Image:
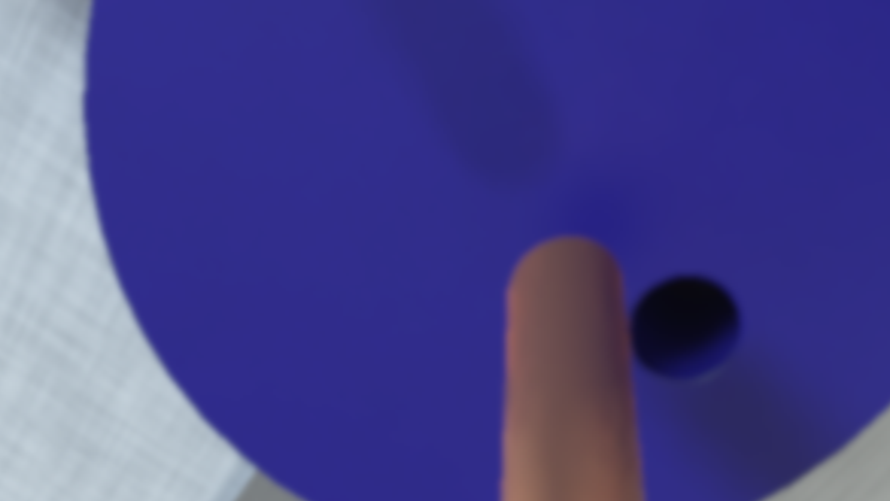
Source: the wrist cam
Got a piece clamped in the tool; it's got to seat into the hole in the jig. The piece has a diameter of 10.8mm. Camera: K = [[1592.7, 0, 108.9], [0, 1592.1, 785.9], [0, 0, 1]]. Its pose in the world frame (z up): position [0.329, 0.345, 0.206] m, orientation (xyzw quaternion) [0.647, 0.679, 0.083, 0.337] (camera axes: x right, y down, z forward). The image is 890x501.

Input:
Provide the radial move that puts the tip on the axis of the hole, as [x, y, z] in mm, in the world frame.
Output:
[7.2, 11.2, 0.0]
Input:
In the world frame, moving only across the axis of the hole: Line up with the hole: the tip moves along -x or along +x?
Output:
+x
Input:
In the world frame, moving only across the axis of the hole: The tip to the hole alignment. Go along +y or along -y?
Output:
+y
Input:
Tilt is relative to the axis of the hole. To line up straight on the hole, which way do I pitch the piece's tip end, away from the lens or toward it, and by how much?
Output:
Away from the lens, 4°
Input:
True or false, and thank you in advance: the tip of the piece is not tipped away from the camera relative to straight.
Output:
True
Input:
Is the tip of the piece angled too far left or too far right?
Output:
Too far left
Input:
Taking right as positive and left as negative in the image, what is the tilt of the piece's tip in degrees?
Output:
-10°
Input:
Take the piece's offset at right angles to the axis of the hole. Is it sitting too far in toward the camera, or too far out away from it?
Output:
Too far in toward the camera
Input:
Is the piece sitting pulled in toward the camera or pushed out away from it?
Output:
Pulled in toward the camera, 5.0 mm.
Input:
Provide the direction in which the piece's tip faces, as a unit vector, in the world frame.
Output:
[-0.10, -0.15, -0.98]
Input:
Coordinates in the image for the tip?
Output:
(565, 290)
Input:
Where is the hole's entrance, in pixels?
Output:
(683, 330)
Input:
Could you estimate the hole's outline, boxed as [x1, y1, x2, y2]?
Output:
[628, 277, 740, 381]
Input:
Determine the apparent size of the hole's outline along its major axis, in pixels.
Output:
114 px
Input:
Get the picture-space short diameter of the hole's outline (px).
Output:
102 px
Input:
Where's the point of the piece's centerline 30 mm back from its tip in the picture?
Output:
(570, 437)
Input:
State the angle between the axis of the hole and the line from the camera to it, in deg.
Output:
19°
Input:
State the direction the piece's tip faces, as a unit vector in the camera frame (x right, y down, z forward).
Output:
[0.20, -0.65, 0.74]
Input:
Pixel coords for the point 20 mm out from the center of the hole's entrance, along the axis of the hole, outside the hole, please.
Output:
(667, 400)
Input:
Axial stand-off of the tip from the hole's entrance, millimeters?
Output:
11.5 mm
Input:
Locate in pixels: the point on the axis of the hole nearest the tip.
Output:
(674, 369)
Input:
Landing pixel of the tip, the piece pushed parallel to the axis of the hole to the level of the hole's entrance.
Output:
(580, 255)
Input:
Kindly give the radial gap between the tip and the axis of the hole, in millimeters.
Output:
13.3 mm
